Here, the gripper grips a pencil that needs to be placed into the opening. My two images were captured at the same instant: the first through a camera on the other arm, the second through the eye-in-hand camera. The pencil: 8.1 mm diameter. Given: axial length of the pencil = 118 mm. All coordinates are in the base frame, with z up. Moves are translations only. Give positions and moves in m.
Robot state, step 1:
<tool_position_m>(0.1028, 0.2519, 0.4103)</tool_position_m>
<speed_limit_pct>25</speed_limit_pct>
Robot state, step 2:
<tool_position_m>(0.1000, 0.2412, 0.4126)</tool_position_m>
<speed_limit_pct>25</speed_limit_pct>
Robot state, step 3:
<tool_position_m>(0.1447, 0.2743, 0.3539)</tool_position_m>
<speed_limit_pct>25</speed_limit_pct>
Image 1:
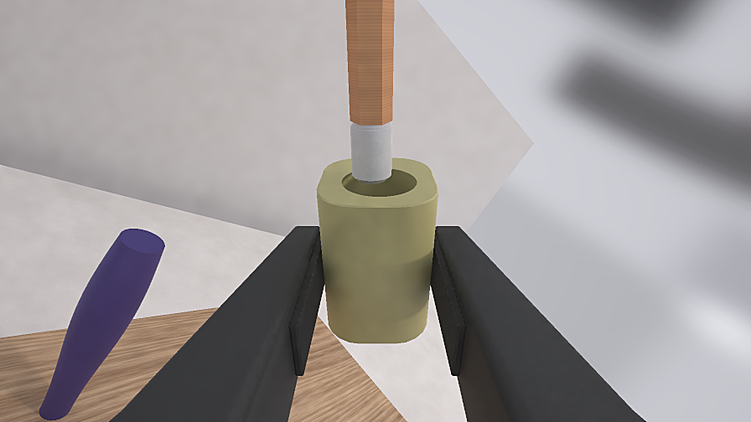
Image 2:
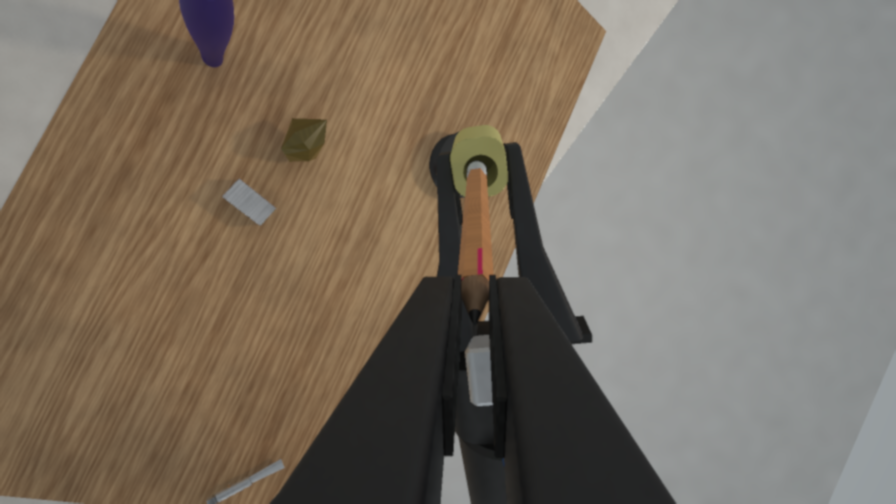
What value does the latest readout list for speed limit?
25%
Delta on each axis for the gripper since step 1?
(0.0419, 0.0224, -0.0564)
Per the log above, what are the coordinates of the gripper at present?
(0.1447, 0.2743, 0.3539)
